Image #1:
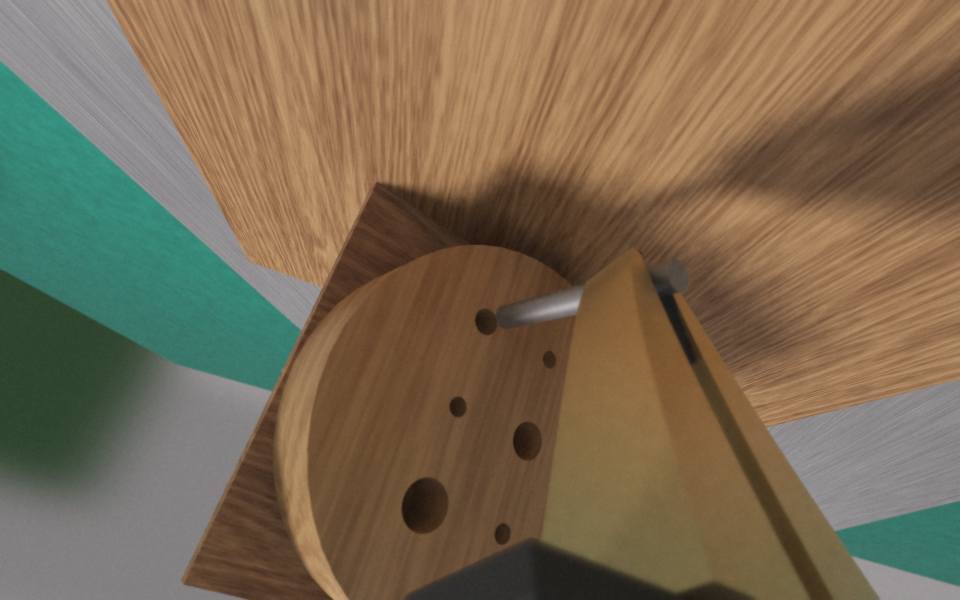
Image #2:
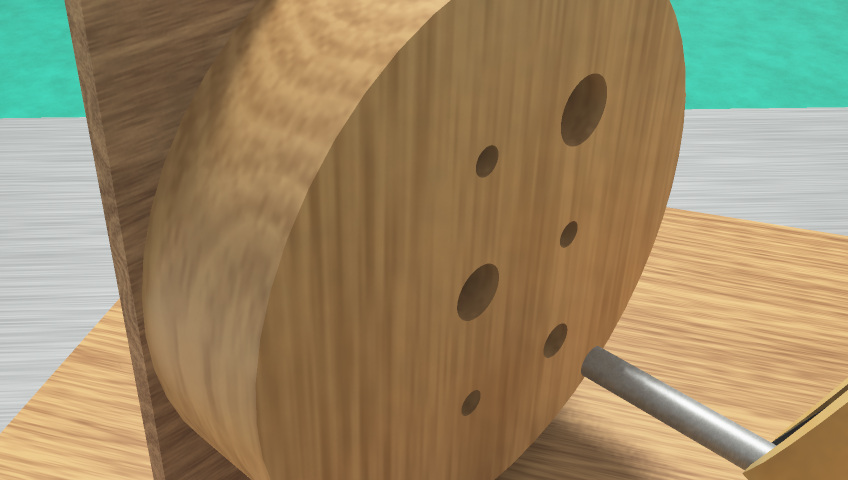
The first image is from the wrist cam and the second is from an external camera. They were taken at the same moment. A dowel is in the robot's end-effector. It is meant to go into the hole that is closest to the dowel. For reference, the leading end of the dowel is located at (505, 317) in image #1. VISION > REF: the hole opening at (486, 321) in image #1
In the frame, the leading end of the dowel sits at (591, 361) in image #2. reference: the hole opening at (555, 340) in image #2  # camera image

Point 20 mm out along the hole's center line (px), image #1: (519, 313)
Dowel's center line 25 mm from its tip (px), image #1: (551, 305)
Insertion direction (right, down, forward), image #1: [-0.58, 0.17, 0.80]
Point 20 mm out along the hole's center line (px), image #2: (616, 375)
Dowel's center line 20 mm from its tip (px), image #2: (655, 398)
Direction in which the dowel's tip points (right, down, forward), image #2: [-0.72, -0.40, 0.56]
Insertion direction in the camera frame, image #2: [-0.72, -0.40, 0.56]
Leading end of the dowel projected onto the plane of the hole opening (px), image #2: (555, 340)
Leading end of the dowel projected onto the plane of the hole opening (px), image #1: (486, 321)

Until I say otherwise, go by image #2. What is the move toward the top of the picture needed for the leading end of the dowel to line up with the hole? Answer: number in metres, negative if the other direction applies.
0.000

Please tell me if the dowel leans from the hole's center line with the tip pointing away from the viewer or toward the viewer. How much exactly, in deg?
0.0°

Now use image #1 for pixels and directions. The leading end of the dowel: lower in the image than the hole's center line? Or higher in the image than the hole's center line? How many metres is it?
0.000 m
